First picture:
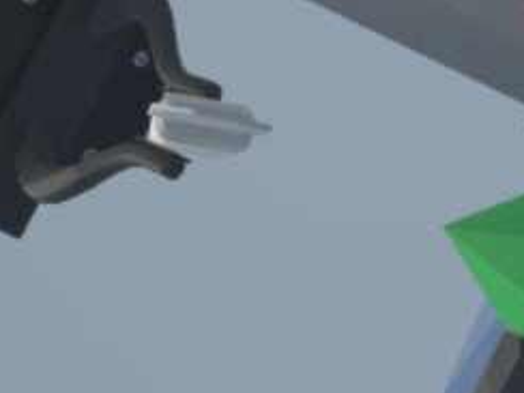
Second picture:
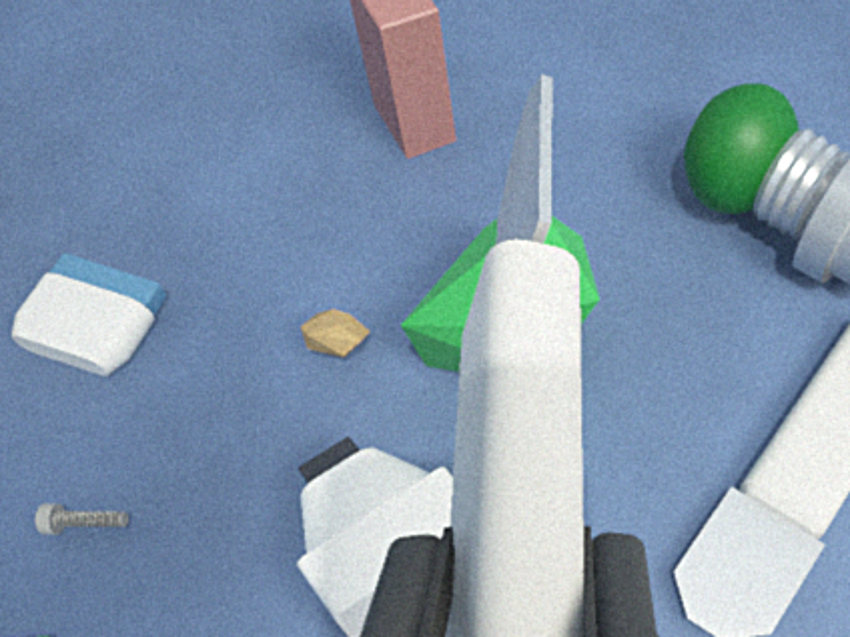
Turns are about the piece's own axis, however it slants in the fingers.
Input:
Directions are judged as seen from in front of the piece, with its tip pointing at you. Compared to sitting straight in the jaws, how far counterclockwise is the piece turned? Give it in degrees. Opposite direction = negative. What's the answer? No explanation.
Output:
16.5

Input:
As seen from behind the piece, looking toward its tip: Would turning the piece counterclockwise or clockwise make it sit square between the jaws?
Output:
counterclockwise

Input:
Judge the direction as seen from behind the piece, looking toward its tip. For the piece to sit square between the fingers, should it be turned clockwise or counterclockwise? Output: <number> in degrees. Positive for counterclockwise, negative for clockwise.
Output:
16.5
